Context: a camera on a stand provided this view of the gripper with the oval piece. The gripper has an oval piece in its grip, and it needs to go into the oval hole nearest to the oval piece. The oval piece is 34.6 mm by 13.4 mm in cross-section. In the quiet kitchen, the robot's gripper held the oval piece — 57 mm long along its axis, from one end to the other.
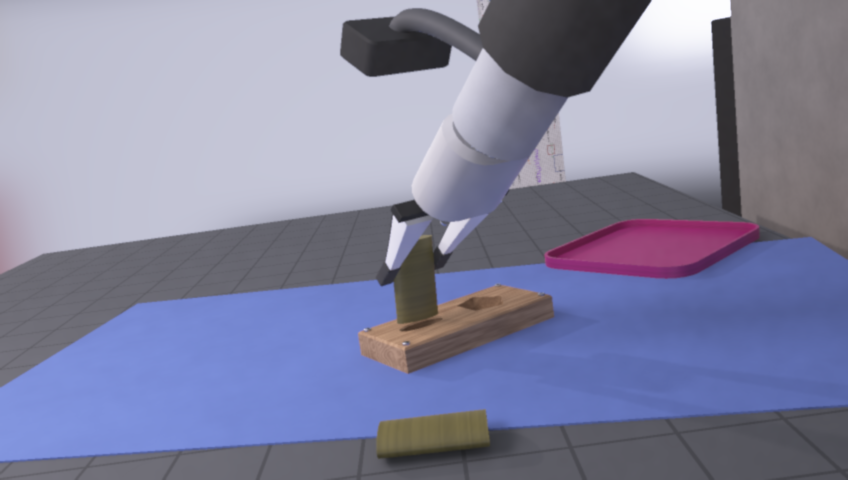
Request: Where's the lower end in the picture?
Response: (418, 318)
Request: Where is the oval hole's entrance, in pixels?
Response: (422, 323)
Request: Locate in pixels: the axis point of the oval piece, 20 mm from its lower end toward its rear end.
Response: (415, 290)
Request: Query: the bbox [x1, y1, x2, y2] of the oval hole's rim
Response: [400, 316, 442, 331]
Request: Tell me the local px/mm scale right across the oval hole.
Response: 1.4
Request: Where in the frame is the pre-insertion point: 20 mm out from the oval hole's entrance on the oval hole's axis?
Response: (418, 296)
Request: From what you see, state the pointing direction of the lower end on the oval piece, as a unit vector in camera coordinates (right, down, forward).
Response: [0.09, 0.98, 0.17]
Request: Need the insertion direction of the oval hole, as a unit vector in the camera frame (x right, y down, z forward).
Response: [0.14, 0.97, 0.20]
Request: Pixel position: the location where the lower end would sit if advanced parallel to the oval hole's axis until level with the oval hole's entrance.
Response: (419, 324)
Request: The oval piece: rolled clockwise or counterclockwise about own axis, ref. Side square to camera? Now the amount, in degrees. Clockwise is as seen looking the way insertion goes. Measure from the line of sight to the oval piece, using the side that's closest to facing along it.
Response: 33 deg counterclockwise
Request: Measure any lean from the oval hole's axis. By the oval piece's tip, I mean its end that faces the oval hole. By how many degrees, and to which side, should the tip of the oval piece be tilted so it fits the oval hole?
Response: 3° to the right
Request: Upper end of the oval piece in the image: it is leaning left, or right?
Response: right
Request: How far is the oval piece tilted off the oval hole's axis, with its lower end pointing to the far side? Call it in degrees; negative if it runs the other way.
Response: -2
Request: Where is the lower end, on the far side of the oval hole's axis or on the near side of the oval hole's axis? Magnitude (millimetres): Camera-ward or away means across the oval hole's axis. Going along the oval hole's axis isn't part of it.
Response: Hard to tell from this view: somewhere between 10 mm to the near side and 1 mm to the far side. I'd look again from closer, or from another side.
